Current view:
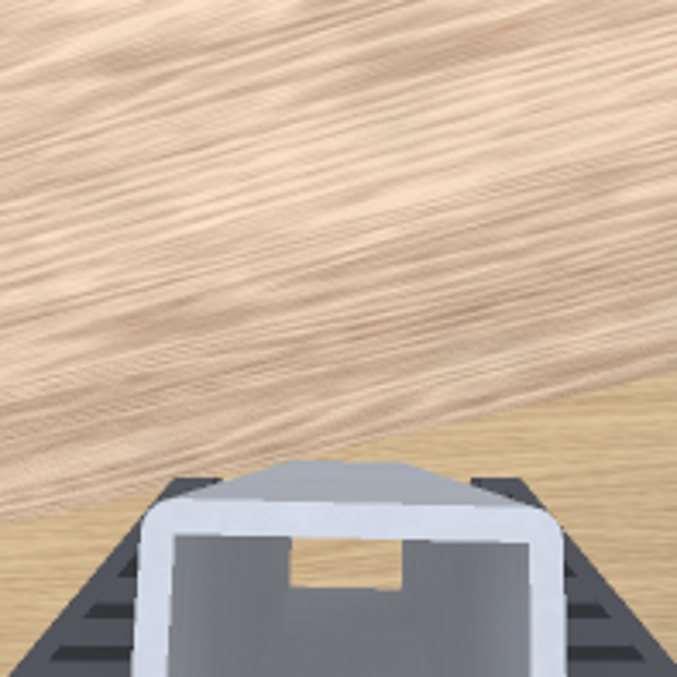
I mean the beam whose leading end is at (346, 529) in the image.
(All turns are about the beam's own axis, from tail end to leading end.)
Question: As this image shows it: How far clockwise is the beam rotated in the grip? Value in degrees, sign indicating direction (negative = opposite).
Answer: 1.3
